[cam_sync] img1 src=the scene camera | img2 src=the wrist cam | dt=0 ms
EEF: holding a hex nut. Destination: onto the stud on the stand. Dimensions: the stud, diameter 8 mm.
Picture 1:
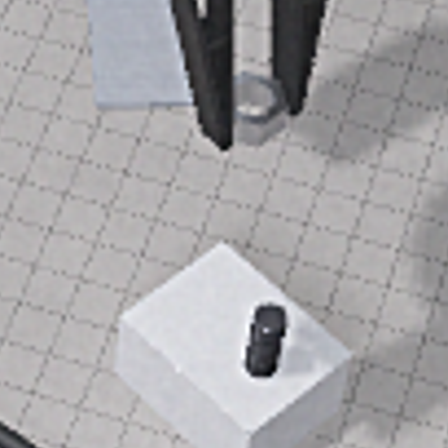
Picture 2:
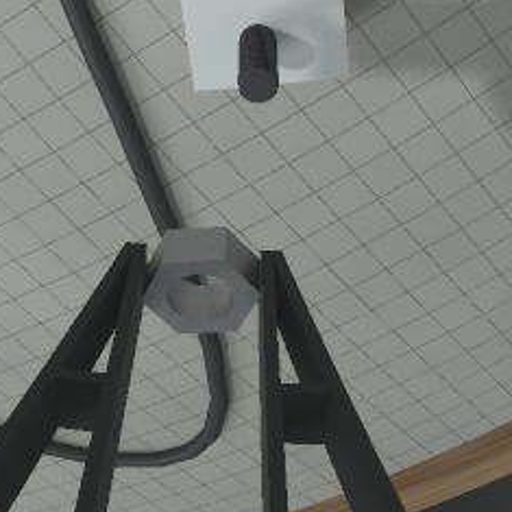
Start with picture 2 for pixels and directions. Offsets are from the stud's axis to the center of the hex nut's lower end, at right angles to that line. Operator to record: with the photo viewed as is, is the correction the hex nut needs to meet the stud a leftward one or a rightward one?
Rightward
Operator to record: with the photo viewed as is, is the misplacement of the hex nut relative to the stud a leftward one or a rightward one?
Leftward
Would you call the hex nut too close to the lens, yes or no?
Yes
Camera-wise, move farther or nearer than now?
Farther
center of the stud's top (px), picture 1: (270, 316)
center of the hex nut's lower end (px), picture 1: (248, 121)
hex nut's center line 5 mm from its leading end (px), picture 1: (251, 104)
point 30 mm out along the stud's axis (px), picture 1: (287, 232)
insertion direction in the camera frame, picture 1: [0.02, 0.55, 0.84]
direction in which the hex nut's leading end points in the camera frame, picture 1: [0.02, 0.55, 0.83]
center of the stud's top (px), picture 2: (258, 87)
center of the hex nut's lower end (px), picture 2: (203, 263)
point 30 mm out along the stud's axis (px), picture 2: (259, 180)
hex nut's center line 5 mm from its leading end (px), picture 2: (201, 288)
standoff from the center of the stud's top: 61.0 mm
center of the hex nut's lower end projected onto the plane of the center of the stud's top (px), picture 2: (219, 44)
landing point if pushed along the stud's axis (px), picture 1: (218, 302)
